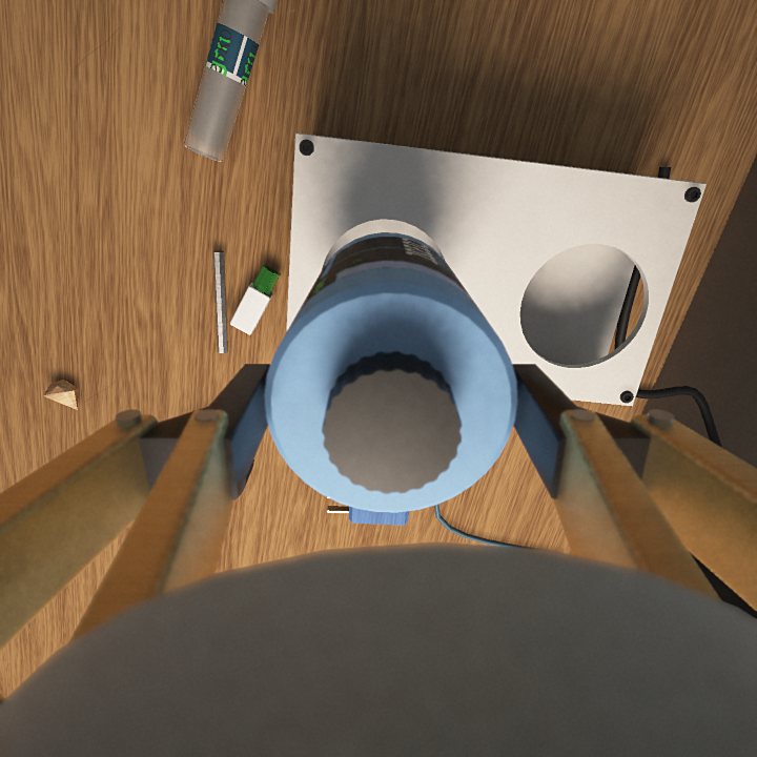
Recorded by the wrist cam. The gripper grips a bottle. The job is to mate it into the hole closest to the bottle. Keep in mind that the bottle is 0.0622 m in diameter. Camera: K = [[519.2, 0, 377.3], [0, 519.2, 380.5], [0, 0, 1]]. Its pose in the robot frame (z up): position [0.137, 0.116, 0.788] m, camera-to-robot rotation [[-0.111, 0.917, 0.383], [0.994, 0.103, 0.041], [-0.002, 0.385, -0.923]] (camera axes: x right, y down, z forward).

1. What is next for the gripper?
It's lined up and straight, so push it straight in.
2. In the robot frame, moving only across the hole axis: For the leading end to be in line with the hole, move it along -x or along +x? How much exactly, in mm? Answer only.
0.0 mm
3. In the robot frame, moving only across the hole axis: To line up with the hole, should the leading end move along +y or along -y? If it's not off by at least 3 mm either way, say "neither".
neither
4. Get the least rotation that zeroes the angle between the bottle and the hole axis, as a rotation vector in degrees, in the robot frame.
[0, 0, 0]
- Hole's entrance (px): (384, 286)
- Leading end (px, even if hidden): (386, 307)
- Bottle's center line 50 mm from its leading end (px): (387, 343)
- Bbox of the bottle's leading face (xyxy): [318, 237, 454, 370]
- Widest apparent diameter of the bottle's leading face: 136 px
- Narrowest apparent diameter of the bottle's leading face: 133 px
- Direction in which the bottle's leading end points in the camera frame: [0.00, -0.38, 0.93]
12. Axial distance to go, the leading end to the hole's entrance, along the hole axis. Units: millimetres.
Can't tell exactly when looking along the axis: about 37 to 64 mm. A look from the side would help.
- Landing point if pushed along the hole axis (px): (385, 286)
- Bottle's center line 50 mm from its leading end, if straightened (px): (388, 344)
